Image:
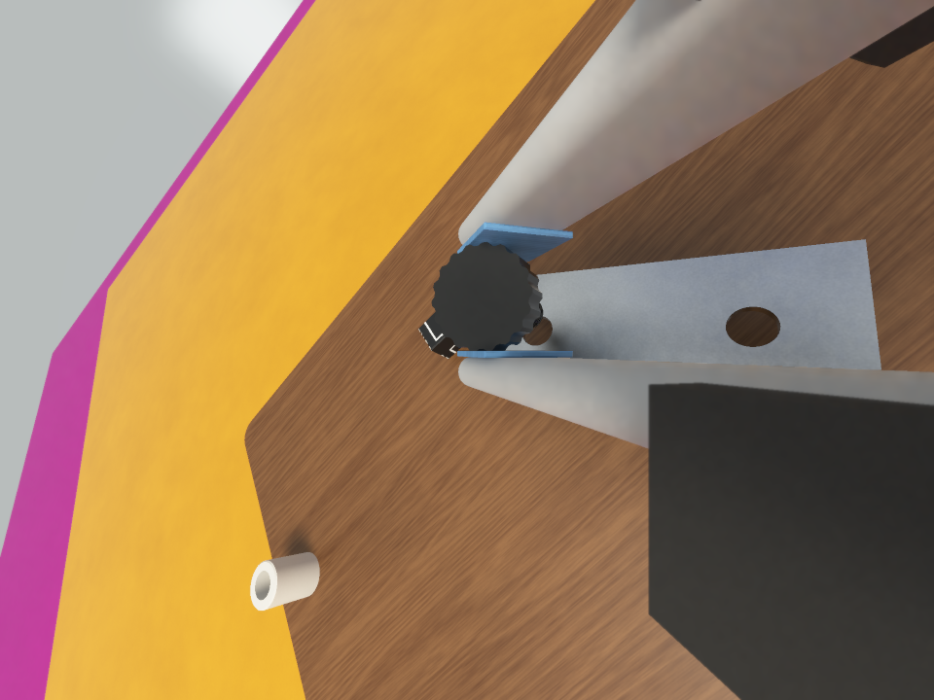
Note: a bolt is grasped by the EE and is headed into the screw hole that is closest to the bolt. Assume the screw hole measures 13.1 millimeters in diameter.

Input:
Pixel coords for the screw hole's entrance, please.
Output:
x=536, y=330
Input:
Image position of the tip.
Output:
x=528, y=313
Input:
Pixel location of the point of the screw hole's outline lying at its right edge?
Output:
x=552, y=327
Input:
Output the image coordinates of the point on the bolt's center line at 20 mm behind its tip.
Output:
x=511, y=307
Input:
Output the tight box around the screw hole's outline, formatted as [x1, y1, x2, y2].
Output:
[521, 315, 552, 345]
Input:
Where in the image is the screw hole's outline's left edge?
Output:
x=522, y=333
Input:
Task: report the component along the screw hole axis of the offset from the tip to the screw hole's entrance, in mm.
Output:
13.2
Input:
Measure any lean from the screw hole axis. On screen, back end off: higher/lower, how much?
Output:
Lower, 18°
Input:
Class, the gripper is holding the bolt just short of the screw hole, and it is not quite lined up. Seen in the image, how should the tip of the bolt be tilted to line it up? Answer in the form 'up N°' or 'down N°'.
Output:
down 18°
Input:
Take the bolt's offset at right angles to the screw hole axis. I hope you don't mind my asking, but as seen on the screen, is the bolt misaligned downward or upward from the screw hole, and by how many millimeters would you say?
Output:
Upward, 1.8 mm
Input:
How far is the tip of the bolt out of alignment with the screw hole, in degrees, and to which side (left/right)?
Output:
3 degrees, left
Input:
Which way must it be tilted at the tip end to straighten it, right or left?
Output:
right
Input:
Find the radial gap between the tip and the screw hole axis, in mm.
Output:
2.4
